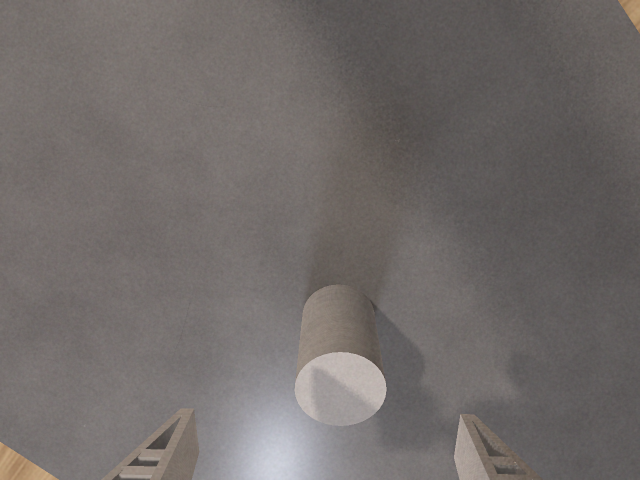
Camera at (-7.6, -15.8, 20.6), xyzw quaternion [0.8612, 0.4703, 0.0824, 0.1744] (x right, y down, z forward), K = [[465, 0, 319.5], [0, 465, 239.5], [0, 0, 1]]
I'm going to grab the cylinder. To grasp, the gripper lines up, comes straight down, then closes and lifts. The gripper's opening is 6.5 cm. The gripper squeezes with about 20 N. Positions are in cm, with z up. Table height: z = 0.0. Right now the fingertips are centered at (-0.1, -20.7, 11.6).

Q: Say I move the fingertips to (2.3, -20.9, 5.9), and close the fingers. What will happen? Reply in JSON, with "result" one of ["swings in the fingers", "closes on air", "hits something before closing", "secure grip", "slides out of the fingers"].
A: {"result": "closes on air"}
